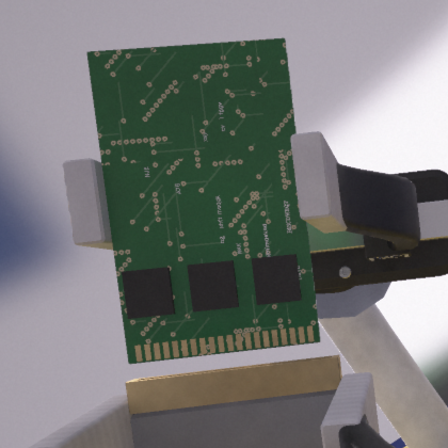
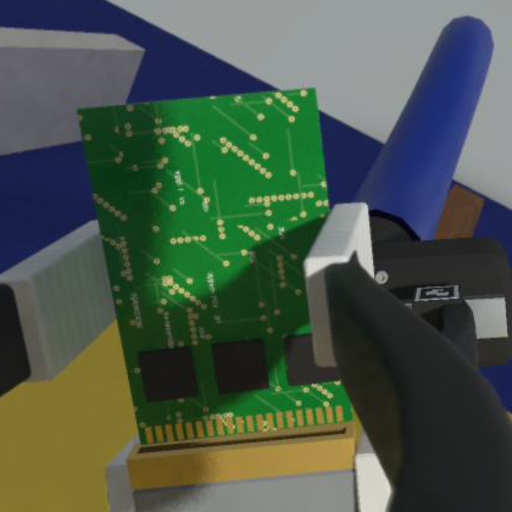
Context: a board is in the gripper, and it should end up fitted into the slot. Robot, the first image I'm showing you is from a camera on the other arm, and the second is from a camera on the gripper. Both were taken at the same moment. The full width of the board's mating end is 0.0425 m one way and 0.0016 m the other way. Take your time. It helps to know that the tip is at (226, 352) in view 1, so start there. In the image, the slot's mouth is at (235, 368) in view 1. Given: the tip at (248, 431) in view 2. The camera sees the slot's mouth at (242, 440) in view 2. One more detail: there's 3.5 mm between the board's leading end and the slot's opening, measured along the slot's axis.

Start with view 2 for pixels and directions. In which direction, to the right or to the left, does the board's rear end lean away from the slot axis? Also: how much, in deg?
left, 0.3°
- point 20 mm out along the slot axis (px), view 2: (229, 352)
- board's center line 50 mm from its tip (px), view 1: (198, 130)
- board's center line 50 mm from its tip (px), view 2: (212, 195)
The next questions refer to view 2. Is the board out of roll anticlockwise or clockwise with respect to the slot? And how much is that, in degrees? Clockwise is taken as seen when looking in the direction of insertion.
anticlockwise, 1.4°
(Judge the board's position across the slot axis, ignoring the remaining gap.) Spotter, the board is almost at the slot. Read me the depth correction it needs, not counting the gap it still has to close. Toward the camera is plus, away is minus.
-2.7 mm
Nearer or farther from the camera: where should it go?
farther
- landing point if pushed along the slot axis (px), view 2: (250, 446)
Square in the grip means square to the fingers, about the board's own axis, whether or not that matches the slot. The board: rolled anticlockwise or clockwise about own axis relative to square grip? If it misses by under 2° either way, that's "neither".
anticlockwise
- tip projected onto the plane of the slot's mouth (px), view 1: (228, 368)
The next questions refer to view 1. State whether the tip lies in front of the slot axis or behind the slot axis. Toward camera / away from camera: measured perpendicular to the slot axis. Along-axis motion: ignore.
behind
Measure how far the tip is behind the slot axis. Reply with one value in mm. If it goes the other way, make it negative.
2.6
